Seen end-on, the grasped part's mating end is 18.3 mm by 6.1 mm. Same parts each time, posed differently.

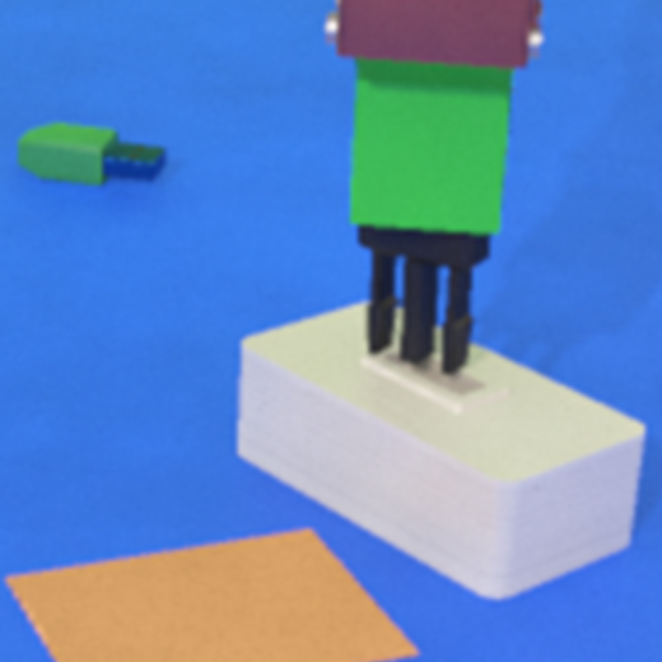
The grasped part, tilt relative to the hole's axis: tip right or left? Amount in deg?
Right, 2 degrees
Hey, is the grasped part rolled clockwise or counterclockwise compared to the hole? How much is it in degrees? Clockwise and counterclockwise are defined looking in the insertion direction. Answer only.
Counterclockwise, 17 degrees
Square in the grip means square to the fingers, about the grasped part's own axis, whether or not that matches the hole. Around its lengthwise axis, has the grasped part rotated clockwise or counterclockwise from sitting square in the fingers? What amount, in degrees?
Clockwise, 26 degrees
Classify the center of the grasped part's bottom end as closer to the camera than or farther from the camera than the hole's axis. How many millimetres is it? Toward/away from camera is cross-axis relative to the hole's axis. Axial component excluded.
Farther, 3.6 mm
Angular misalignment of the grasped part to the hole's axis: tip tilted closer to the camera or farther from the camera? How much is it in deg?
Closer, 1 degree
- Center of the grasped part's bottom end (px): (417, 358)
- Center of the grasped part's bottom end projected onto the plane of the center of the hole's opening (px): (416, 361)

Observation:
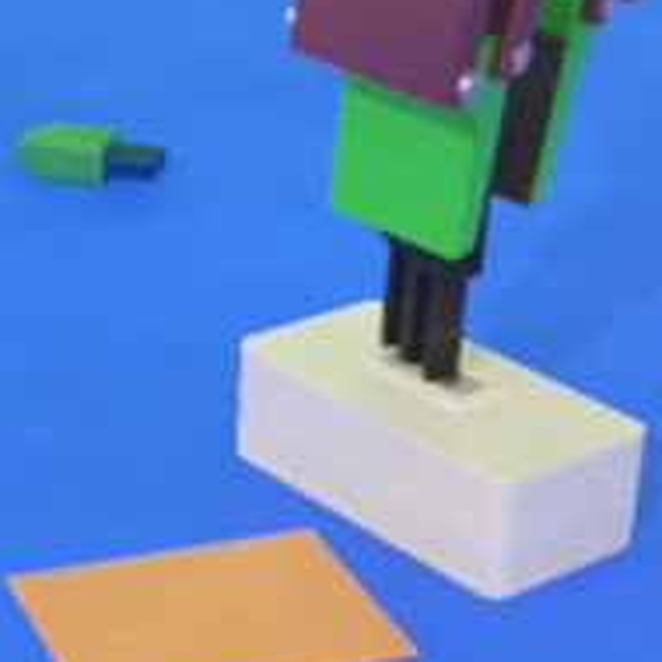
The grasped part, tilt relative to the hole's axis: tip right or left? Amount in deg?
Left, 1 degree
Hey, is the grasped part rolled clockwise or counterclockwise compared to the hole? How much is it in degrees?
Clockwise, 14 degrees
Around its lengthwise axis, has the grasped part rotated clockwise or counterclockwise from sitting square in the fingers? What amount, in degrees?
Clockwise, 31 degrees
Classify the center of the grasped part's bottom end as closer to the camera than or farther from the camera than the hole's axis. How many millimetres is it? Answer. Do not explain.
Farther, 2.9 mm
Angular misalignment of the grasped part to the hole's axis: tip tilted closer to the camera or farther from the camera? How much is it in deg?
Farther, 1 degree
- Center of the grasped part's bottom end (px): (417, 360)
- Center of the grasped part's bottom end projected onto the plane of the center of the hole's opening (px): (417, 363)

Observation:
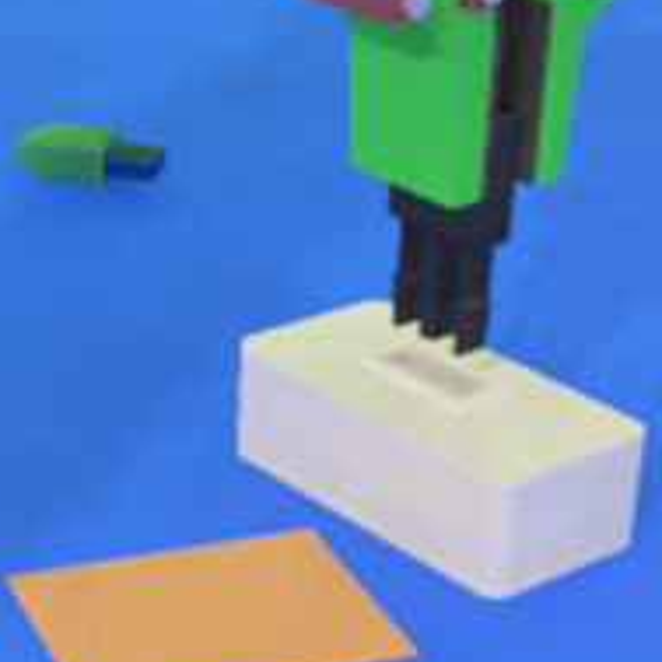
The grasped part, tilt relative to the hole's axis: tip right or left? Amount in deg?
0 degrees
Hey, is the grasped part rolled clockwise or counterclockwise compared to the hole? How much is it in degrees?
0 degrees
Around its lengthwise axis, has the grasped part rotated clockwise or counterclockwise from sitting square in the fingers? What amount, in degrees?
0 degrees
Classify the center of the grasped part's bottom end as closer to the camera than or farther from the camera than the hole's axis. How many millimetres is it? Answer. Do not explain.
0.0 mm
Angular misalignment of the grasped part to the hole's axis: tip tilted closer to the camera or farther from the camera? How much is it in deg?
0 degrees
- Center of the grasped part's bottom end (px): (438, 336)
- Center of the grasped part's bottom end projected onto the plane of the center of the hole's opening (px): (435, 371)

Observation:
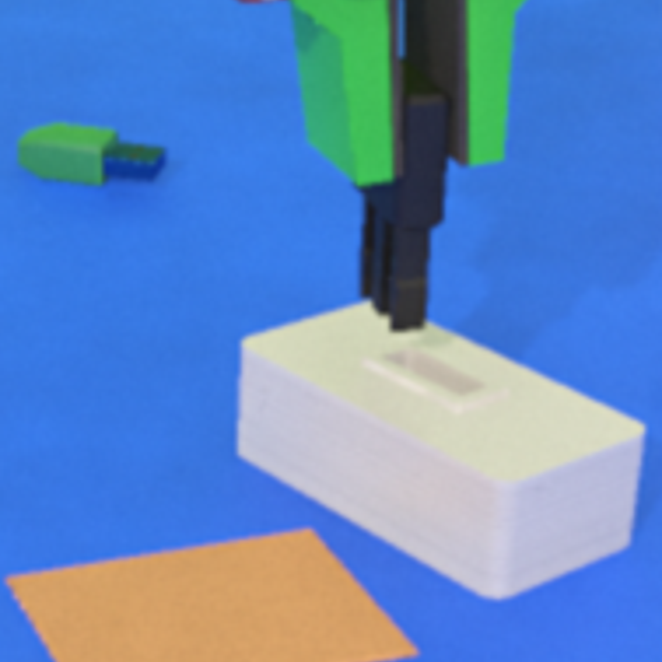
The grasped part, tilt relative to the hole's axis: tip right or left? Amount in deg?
Right, 1 degree
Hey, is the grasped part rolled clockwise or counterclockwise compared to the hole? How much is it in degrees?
Clockwise, 21 degrees
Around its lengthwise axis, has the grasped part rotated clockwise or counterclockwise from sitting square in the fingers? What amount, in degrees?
0 degrees
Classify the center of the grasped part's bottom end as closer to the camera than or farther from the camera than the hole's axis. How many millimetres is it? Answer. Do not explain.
Farther, 7.9 mm
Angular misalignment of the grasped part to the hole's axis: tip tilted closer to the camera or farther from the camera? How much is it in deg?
Farther, 1 degree
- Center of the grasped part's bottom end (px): (391, 312)
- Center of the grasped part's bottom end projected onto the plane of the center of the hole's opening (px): (388, 349)

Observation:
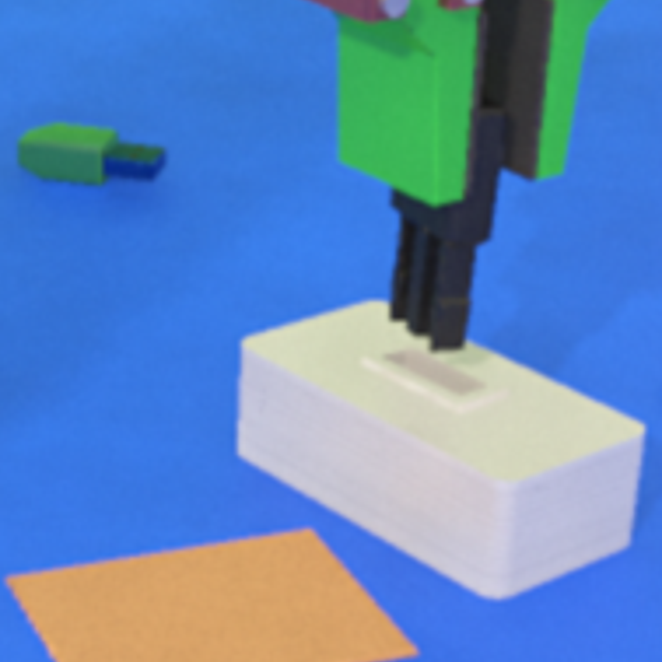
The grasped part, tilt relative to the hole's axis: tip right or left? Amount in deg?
Left, 2 degrees
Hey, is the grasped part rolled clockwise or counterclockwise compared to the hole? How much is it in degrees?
Clockwise, 16 degrees
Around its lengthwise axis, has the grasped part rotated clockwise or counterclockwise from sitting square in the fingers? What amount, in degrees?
Clockwise, 14 degrees
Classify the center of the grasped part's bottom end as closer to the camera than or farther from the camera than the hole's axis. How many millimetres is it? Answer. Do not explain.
Farther, 2.1 mm
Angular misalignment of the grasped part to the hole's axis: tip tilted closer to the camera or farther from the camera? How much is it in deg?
Closer, 4 degrees
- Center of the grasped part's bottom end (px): (425, 334)
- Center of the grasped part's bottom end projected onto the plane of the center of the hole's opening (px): (422, 365)

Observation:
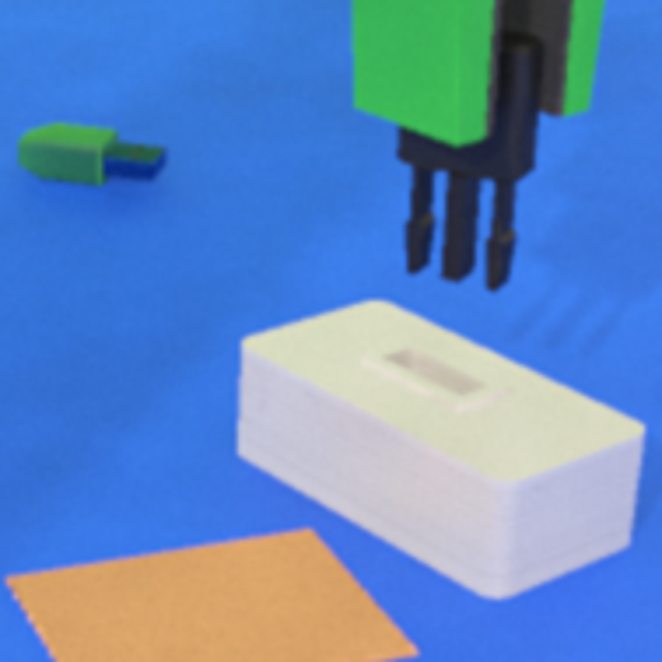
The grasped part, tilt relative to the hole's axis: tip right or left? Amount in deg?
Right, 1 degree
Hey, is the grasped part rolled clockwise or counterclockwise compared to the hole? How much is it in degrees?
Counterclockwise, 21 degrees
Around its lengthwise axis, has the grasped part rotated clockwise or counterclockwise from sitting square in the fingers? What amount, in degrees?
Counterclockwise, 21 degrees
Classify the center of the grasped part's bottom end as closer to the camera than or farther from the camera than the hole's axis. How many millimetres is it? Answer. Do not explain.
Farther, 4.5 mm
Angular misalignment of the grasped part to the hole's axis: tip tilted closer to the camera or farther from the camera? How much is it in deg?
0 degrees
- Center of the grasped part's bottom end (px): (457, 277)
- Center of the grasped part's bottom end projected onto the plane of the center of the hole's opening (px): (449, 361)

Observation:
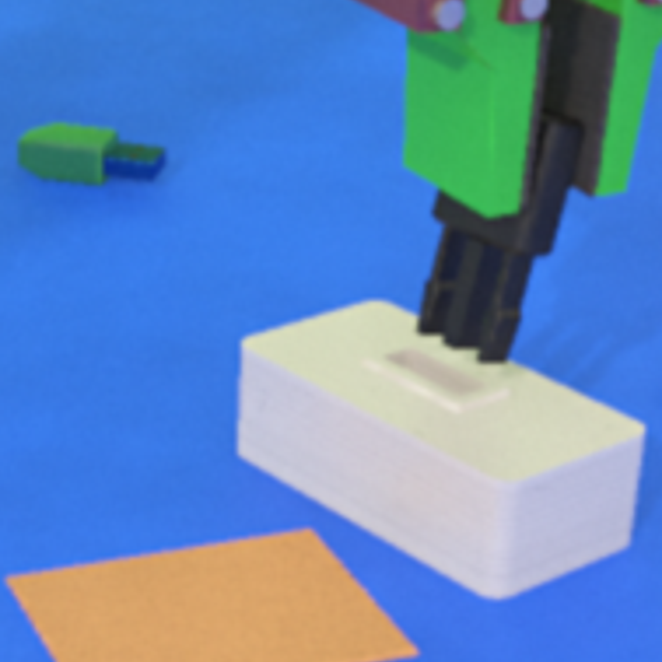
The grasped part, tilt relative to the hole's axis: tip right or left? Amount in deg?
Left, 9 degrees
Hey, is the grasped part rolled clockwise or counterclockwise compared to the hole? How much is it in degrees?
Clockwise, 1 degree
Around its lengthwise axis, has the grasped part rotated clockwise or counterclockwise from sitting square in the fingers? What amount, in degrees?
Counterclockwise, 9 degrees
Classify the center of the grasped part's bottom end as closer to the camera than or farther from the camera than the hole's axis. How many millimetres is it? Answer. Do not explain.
Closer, 1.8 mm
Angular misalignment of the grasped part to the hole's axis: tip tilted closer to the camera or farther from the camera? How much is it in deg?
Closer, 11 degrees
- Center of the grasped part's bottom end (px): (460, 348)
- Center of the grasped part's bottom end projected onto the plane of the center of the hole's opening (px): (457, 377)

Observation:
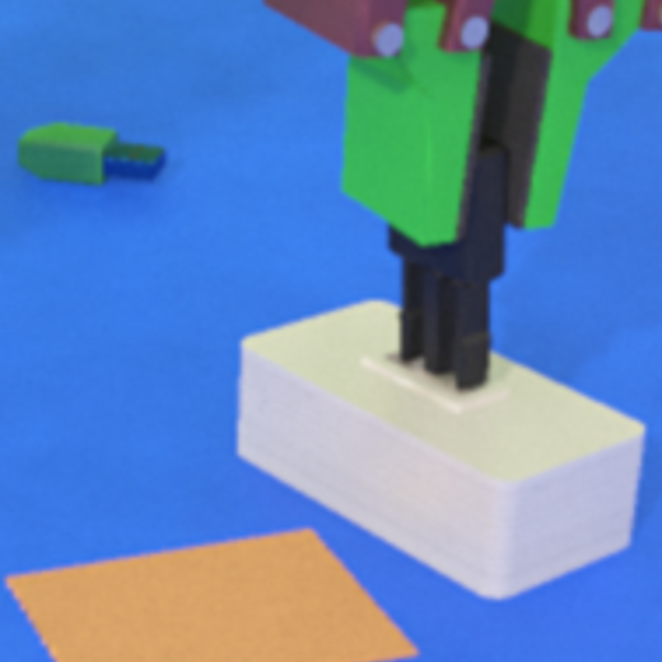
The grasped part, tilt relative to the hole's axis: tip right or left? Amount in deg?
Right, 4 degrees
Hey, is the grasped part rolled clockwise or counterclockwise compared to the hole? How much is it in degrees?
Clockwise, 5 degrees
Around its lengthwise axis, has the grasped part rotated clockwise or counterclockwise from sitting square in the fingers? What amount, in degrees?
Counterclockwise, 4 degrees
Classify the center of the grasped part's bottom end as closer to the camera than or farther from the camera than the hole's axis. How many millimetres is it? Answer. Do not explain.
Closer, 1.3 mm
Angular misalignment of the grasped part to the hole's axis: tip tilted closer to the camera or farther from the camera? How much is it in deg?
0 degrees
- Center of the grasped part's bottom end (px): (443, 371)
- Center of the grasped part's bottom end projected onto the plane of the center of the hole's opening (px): (443, 375)
